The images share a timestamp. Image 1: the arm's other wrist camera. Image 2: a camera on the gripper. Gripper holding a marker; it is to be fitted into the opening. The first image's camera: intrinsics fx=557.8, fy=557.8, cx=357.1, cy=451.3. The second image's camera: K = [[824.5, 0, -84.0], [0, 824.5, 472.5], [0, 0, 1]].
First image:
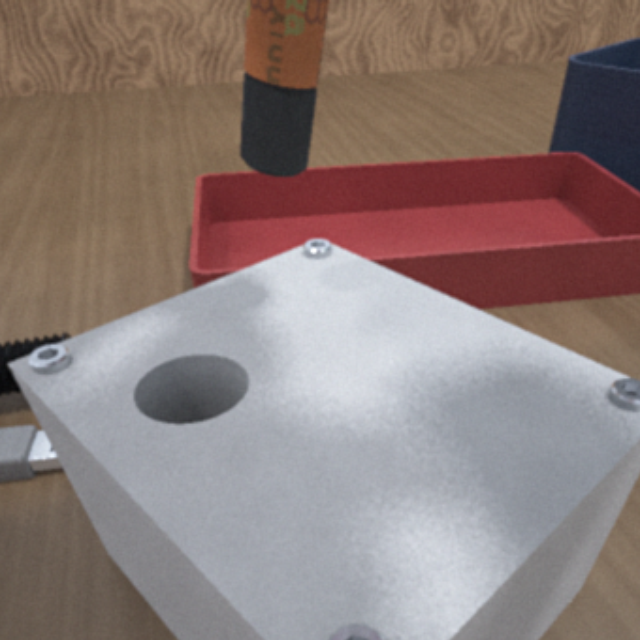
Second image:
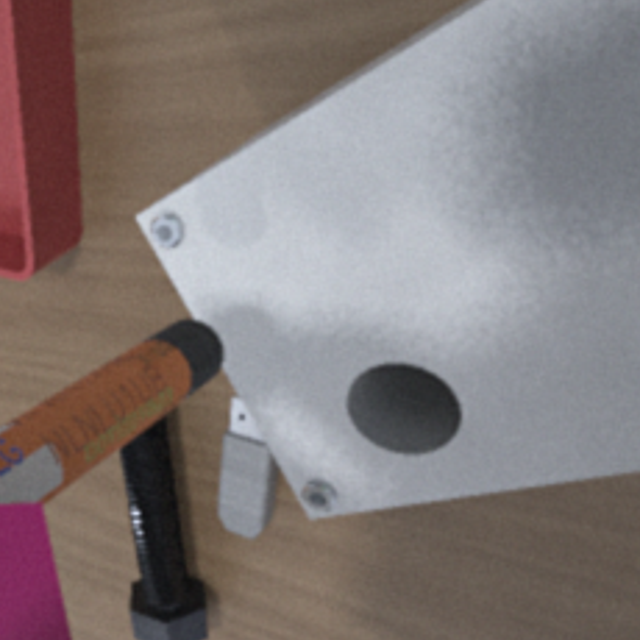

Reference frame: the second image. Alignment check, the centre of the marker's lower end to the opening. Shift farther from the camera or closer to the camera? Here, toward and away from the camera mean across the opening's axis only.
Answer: farther
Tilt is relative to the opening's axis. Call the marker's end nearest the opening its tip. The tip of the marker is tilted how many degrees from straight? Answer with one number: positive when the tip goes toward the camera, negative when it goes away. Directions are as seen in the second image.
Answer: -11°
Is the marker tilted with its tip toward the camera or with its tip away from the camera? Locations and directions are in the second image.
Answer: It's tilted 11° with its tip away from the camera.
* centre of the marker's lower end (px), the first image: (273, 165)
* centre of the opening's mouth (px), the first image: (192, 386)
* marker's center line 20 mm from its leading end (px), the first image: (286, 23)
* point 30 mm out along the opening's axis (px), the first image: (143, 199)
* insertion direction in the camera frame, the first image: [0.00, 0.72, 0.70]
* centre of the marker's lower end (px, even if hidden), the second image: (193, 350)
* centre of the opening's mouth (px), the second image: (401, 409)
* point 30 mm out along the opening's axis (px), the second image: (328, 502)
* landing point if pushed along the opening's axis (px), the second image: (262, 289)
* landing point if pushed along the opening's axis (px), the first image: (286, 297)
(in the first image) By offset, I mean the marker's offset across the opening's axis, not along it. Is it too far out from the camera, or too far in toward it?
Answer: Too far out from the camera, 26.0 mm.
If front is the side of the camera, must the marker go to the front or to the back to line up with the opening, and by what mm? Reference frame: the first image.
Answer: To the front, 26.0 mm.
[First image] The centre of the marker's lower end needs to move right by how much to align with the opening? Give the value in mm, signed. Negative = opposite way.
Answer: -19.4
